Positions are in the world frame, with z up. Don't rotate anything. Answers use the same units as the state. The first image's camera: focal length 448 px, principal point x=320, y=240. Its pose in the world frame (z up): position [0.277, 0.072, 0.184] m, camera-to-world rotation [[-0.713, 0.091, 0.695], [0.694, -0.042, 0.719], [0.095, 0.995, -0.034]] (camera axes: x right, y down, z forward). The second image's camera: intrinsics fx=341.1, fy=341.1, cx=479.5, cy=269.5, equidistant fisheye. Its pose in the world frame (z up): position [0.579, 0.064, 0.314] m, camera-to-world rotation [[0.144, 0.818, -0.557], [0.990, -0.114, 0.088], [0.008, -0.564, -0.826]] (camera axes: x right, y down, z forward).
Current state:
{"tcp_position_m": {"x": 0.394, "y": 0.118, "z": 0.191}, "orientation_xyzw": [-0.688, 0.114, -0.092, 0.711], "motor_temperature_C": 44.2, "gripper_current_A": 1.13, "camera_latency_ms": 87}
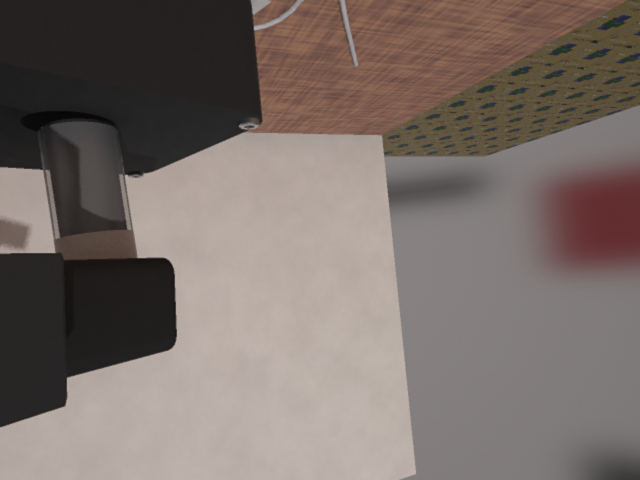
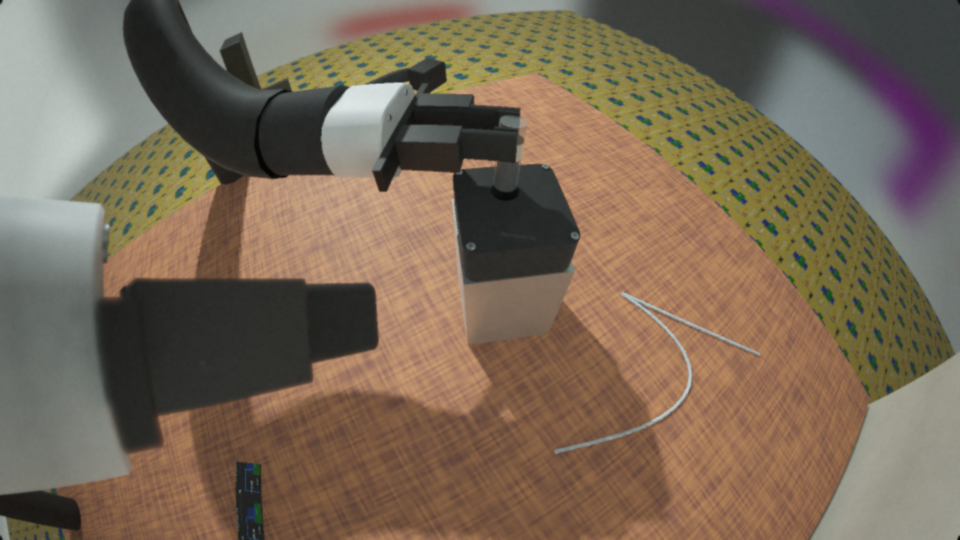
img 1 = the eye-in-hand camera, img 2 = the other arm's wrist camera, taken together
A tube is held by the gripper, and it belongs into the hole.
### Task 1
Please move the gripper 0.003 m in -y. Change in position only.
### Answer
{"x": 0.000, "y": -0.003, "z": 0.000}

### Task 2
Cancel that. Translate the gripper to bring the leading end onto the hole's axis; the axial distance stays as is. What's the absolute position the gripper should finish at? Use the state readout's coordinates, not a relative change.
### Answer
{"x": 0.398, "y": 0.117, "z": 0.191}
